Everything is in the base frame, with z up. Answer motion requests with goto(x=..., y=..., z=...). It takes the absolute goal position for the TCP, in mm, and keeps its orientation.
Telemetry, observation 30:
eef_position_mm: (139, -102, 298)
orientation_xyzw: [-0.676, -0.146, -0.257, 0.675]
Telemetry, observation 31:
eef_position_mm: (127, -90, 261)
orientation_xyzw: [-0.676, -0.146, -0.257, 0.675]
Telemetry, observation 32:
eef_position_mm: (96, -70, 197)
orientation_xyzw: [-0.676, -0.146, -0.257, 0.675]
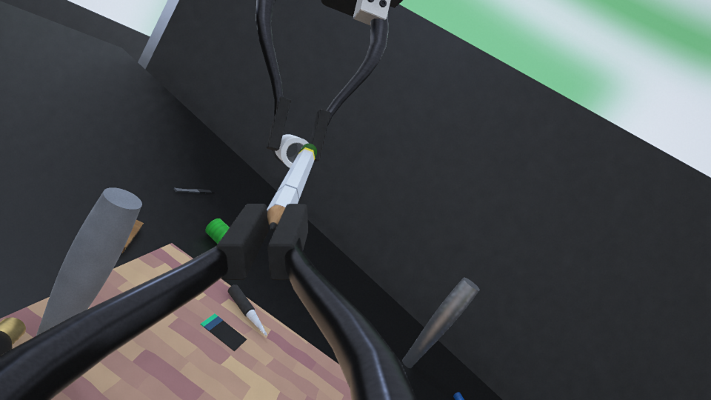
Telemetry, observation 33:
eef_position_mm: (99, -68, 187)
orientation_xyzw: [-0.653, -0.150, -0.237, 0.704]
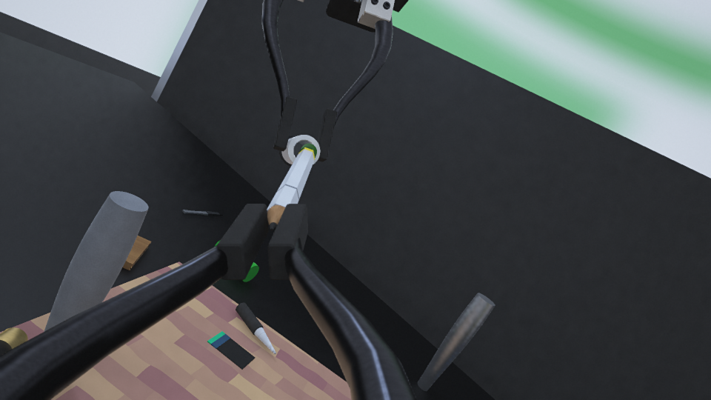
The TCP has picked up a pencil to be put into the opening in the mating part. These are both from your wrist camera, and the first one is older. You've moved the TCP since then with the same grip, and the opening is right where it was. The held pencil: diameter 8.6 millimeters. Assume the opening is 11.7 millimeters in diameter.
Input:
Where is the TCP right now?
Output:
(99, -68, 187)

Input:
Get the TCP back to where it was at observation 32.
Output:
goto(x=96, y=-70, z=197)
